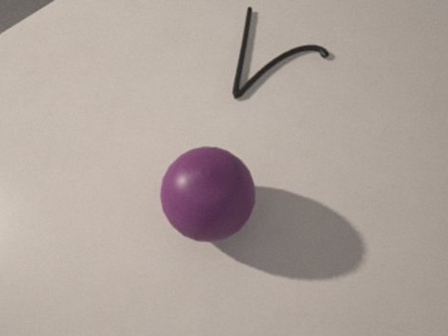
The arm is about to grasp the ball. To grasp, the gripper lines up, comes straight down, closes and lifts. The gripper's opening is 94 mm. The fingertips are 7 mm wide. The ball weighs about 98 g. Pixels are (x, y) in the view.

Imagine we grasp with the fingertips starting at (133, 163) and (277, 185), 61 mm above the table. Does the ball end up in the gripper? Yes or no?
No
